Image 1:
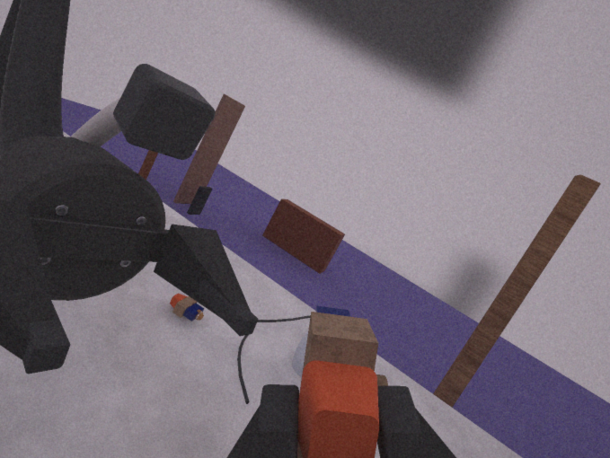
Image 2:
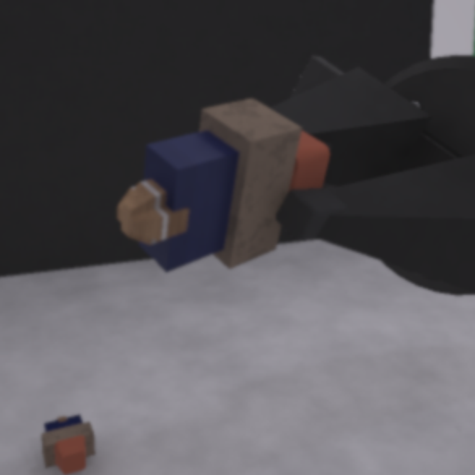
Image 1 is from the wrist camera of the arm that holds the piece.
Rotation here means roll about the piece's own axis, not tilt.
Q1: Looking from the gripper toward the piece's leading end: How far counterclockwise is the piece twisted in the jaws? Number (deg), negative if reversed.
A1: -8
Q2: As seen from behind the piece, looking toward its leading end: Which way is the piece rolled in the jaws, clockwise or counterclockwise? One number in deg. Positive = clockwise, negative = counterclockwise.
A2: 8
